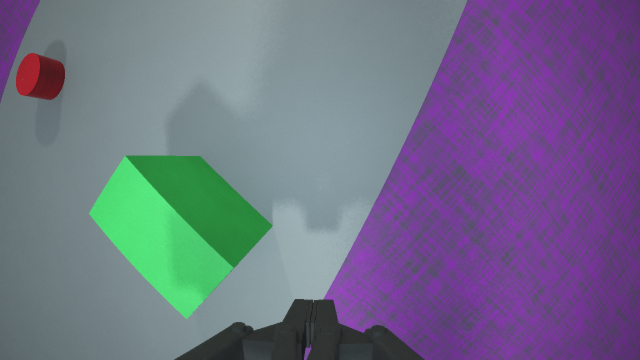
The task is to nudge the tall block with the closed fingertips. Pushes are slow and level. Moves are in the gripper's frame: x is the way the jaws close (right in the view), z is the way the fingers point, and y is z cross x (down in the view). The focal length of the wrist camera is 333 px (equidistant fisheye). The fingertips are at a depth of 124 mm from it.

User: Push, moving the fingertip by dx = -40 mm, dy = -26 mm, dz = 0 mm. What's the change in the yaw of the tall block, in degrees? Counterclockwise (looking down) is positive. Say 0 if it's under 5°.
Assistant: 0
